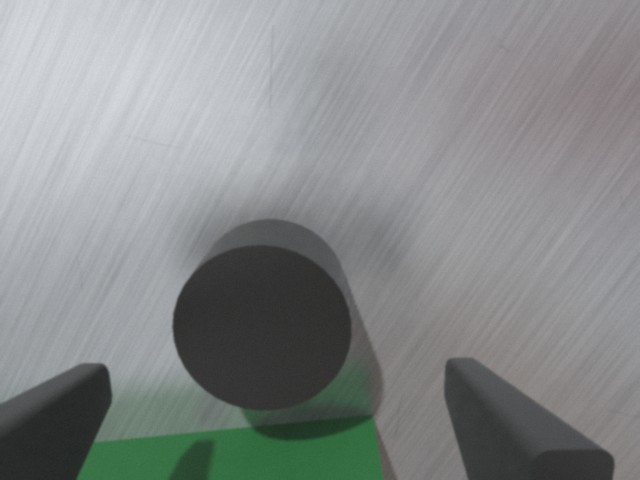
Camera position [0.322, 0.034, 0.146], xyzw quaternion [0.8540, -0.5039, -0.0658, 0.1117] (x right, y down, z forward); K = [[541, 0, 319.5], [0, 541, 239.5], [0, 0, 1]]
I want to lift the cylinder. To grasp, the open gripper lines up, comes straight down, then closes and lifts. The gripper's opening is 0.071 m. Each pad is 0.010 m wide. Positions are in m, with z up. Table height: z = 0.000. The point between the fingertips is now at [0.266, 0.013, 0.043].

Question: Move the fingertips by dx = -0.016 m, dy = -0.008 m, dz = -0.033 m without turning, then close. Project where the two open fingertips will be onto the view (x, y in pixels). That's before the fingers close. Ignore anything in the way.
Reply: [160, 380] and [413, 376]

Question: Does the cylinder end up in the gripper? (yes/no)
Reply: no
